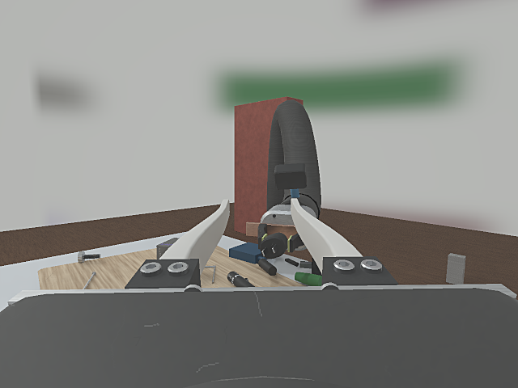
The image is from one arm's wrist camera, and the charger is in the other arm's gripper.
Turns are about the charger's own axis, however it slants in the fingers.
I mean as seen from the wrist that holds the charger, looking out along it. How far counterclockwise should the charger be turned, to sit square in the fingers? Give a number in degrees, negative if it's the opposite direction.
+22
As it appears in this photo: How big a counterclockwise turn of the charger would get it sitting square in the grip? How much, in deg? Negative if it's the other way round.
-22
